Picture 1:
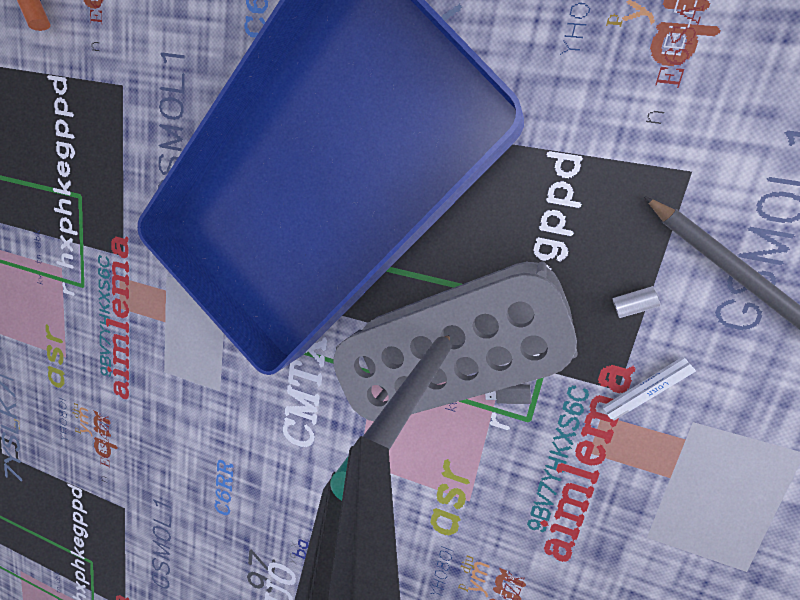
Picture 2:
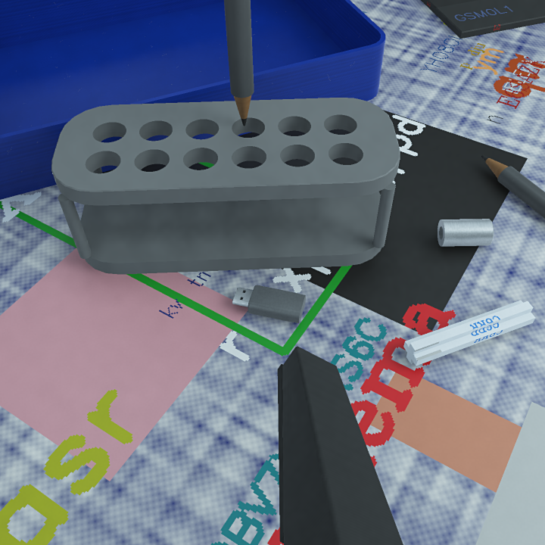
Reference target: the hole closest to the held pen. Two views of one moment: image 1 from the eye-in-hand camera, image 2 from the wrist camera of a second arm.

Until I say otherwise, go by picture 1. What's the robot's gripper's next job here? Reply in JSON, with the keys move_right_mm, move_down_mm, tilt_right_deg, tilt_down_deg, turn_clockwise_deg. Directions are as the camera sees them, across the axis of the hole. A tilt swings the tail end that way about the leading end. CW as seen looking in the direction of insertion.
{"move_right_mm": 2.1, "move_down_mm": 0.7, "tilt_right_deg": 0, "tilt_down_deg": 0, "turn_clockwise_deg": 0}
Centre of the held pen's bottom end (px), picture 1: (448, 335)
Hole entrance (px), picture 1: (452, 337)
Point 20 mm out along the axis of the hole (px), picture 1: (445, 349)
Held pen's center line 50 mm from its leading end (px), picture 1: (425, 370)
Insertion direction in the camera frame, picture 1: [0.30, -0.22, 0.93]
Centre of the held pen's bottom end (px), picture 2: (244, 125)
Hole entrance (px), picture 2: (248, 127)
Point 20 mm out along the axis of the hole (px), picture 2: (246, 83)
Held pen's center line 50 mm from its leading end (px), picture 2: (237, 3)
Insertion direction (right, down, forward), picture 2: [0.01, 0.65, 0.76]
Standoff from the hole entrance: 0 mm
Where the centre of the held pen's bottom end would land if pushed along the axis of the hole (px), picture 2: (244, 125)
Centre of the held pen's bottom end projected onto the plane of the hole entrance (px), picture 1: (449, 335)

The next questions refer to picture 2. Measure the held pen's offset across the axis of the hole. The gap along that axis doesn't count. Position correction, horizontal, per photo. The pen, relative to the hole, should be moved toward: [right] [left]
Right

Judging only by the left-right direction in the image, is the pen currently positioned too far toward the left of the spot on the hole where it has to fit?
Yes
